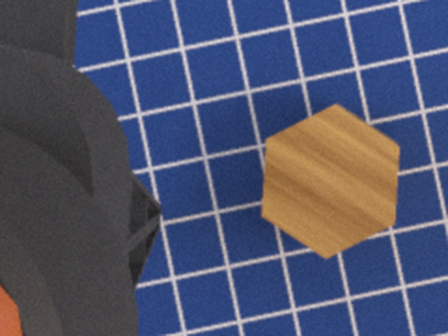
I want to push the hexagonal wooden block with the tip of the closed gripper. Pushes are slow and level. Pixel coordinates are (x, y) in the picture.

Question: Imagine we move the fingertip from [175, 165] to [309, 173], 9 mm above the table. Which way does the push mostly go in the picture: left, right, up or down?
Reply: right

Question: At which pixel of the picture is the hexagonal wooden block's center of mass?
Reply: [331, 177]

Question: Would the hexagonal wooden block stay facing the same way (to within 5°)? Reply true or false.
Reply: true
